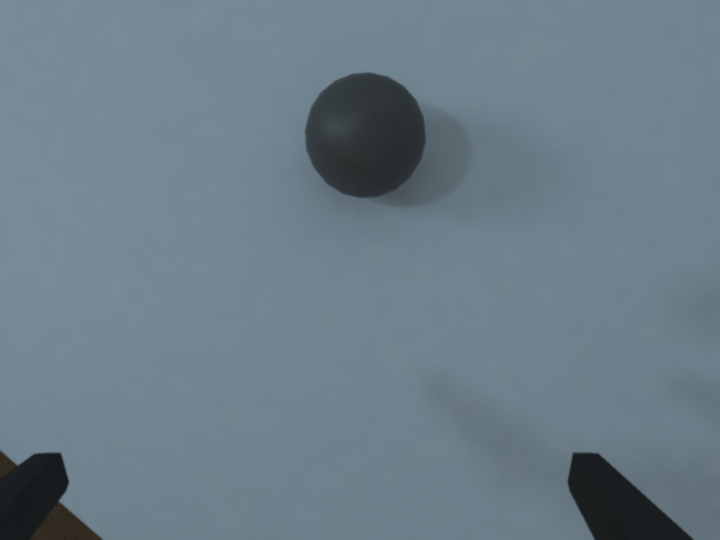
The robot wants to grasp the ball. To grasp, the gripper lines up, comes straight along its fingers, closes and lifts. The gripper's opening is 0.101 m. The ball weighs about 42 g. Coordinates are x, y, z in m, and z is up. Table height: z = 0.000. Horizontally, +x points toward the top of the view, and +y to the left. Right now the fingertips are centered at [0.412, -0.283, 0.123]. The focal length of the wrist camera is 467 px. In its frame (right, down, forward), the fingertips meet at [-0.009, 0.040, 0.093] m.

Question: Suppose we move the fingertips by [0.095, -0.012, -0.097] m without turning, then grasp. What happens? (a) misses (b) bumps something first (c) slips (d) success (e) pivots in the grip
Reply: d
